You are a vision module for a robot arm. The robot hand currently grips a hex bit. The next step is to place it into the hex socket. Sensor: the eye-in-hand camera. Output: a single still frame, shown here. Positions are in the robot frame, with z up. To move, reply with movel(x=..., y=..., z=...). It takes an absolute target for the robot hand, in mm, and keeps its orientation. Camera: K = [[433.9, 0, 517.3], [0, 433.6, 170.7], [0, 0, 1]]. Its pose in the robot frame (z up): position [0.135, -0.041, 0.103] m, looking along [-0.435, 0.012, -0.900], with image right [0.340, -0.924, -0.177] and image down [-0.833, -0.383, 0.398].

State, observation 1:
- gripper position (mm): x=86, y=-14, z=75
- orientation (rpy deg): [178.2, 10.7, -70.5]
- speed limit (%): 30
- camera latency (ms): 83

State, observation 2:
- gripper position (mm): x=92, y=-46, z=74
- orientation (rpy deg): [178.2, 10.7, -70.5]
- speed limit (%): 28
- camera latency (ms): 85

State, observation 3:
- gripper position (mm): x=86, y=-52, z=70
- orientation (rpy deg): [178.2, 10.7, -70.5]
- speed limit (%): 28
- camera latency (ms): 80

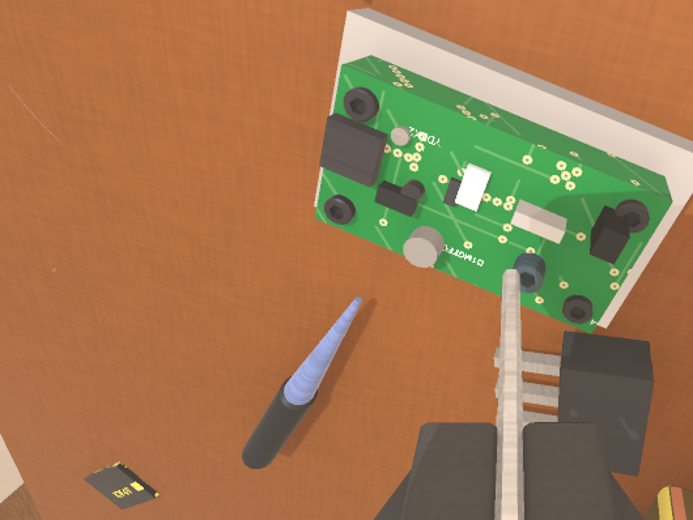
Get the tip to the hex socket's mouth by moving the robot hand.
movel(x=81, y=-56, z=64)
